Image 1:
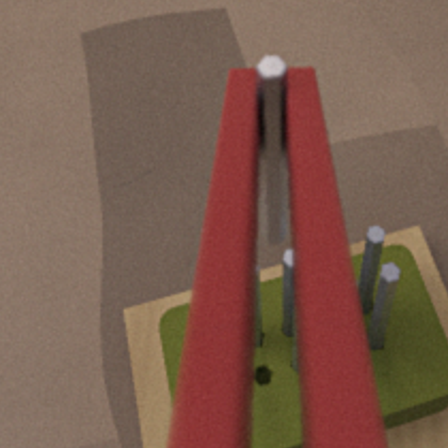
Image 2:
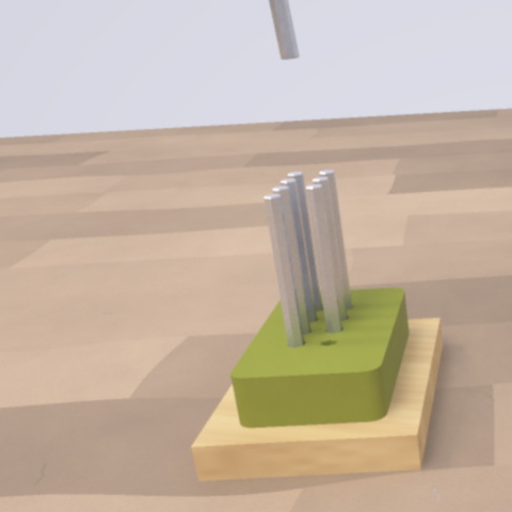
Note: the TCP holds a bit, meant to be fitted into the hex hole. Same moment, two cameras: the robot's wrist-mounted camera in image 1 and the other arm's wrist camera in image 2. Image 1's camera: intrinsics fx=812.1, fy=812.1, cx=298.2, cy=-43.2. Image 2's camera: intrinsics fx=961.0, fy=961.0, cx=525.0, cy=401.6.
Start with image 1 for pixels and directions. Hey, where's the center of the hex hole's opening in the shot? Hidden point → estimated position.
[263, 375]
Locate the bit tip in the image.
[274, 234]
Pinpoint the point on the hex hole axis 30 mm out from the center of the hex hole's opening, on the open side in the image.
[260, 314]
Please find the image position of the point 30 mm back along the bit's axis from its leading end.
[272, 100]
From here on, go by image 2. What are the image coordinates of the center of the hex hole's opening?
[328, 342]
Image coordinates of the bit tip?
[290, 58]
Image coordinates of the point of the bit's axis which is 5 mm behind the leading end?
[284, 31]
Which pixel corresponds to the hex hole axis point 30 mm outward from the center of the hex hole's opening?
[308, 202]
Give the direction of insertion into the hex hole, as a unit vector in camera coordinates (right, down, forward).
[0.05, 0.91, 0.42]
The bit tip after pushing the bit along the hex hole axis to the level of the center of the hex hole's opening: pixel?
[331, 337]
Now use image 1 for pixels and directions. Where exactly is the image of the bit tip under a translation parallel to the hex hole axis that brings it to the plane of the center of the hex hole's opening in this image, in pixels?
[276, 371]
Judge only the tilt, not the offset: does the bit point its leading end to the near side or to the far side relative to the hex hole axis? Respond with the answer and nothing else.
Near side
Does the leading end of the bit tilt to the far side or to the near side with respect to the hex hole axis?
Near side
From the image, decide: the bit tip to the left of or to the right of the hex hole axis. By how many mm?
Right, 2.6 mm
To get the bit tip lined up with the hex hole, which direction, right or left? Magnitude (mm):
Left, 2.6 mm
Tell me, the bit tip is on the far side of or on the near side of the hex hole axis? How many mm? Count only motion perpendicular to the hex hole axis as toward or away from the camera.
Far side, 0.5 mm
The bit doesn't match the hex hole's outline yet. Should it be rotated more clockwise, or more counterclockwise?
It should be rotated more counterclockwise.
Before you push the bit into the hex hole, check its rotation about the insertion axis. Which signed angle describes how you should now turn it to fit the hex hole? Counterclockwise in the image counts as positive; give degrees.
+15°
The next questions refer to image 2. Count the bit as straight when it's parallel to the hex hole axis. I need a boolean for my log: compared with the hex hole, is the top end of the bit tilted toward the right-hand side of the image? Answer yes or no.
no
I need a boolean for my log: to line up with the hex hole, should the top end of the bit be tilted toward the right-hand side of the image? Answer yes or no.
yes
